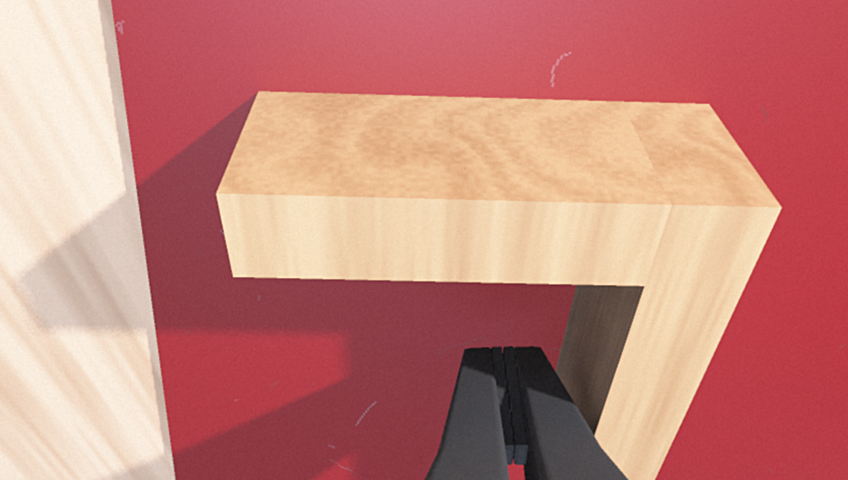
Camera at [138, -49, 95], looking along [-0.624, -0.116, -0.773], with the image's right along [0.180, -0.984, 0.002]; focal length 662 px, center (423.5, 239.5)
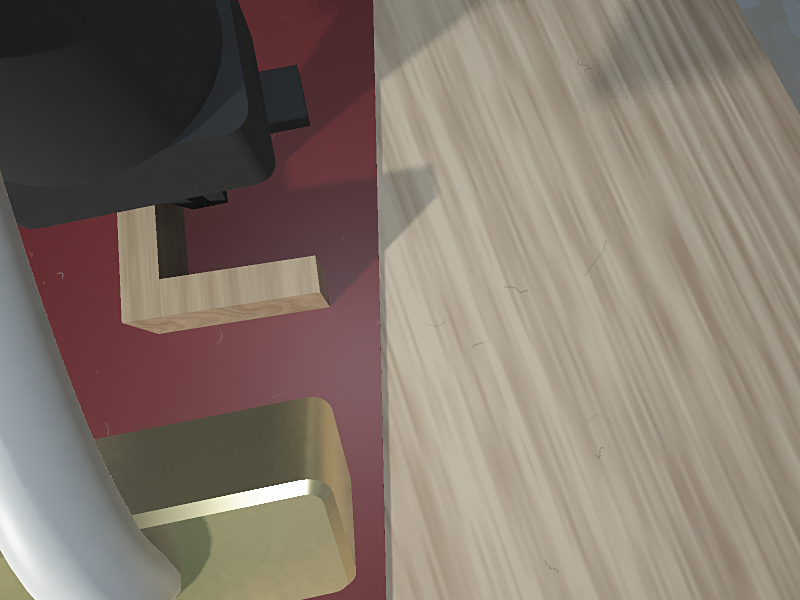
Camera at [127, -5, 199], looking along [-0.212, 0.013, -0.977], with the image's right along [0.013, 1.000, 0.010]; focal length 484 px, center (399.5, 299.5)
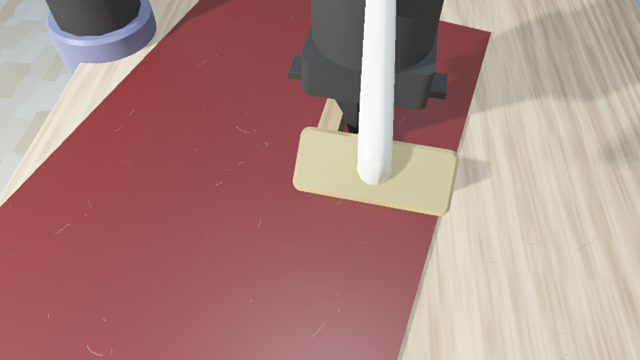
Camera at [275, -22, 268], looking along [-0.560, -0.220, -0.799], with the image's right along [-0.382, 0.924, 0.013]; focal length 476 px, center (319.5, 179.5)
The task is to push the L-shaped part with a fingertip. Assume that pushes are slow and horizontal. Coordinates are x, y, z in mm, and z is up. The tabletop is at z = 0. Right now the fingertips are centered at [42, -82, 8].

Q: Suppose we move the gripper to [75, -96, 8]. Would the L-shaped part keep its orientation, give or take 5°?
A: No
